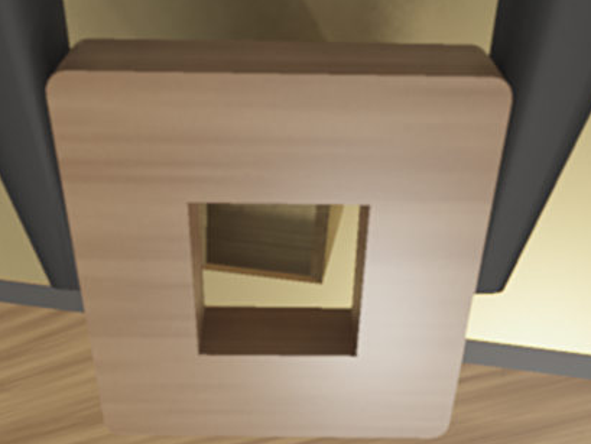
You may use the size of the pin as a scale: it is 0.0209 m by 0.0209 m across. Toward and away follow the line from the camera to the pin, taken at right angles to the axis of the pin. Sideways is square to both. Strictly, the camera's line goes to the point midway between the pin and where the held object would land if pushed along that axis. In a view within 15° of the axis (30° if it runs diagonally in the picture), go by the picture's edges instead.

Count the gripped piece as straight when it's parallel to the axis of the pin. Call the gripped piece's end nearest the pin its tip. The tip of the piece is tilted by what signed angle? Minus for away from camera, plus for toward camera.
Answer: +2°
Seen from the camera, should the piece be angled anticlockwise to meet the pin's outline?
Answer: No
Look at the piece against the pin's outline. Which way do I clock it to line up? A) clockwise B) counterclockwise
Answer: A
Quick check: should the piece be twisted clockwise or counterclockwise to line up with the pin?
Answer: clockwise
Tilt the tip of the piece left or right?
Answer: Right
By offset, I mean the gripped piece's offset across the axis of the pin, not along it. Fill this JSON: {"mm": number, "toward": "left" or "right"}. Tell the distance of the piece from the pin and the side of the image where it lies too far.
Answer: {"mm": 3.8, "toward": "right"}
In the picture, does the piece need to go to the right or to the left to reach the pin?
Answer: It needs to go to the left.
